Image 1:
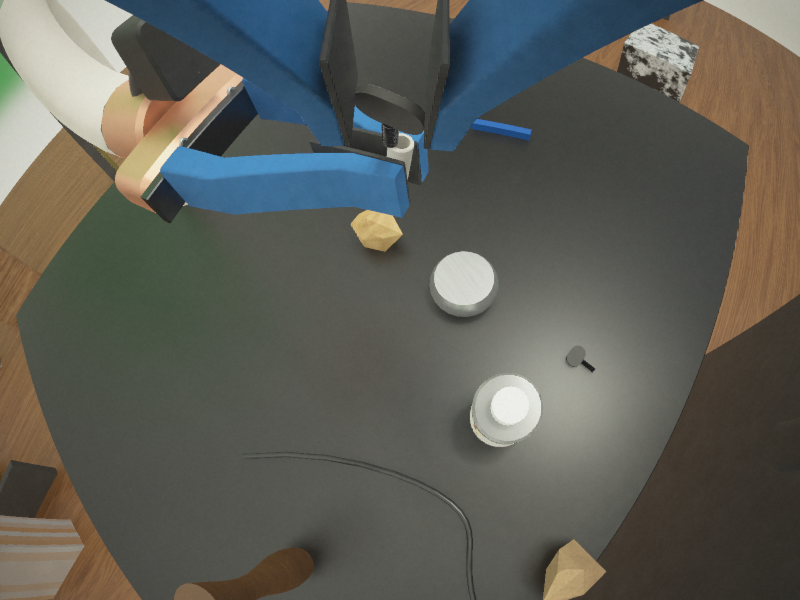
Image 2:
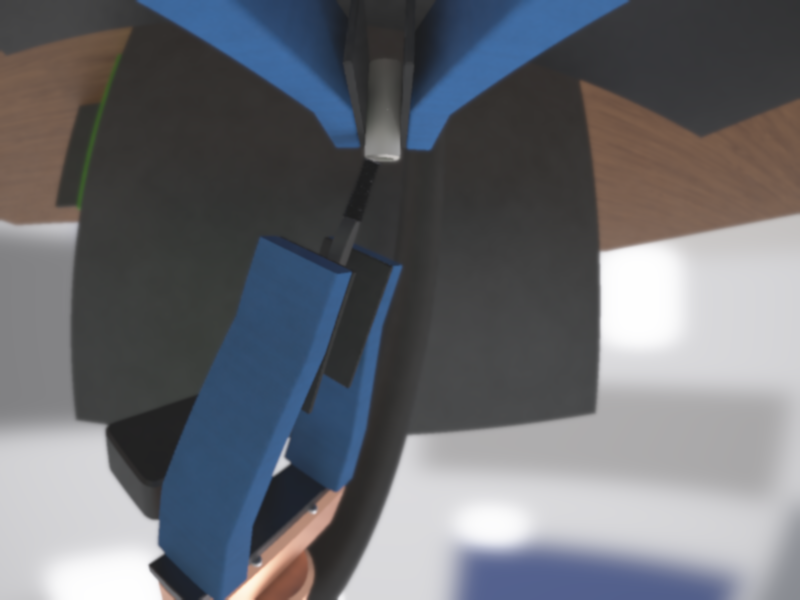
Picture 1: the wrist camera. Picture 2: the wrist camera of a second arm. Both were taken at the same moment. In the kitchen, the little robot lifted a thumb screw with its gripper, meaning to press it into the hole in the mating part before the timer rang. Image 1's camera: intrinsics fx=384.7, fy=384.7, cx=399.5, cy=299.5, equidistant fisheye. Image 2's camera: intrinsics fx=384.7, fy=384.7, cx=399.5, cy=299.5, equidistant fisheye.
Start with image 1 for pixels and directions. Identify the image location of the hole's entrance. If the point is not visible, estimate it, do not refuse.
(401,142)
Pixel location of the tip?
(390,141)
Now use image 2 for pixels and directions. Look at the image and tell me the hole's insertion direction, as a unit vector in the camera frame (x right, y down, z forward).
[0.03, -0.98, -0.22]
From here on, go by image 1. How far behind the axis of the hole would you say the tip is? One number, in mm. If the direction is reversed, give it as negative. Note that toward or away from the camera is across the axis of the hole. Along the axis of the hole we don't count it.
-1
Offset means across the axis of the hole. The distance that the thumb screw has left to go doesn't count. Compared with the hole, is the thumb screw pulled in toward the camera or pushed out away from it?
Pulled in
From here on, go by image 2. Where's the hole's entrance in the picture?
(382,158)
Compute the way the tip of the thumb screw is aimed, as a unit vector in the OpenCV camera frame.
[0.34, -0.90, -0.27]
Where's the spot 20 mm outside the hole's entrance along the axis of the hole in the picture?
(379,242)
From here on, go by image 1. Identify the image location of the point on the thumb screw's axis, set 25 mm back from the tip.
(389,102)
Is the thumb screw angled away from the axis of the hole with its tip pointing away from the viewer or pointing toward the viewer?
away
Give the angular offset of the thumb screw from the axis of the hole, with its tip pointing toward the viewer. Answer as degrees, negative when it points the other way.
-18
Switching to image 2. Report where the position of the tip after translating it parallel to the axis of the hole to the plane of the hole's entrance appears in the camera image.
(372,156)
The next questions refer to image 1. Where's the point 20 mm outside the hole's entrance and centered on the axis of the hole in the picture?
(407,95)
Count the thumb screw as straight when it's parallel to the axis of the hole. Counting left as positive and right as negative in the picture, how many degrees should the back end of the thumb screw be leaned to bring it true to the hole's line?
-2°
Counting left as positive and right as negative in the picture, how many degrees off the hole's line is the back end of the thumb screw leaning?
2°
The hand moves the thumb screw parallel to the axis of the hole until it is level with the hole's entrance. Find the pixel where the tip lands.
(390,143)
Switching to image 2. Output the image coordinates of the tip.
(372,160)
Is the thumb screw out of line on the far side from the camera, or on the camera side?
On the camera side, 3 mm.
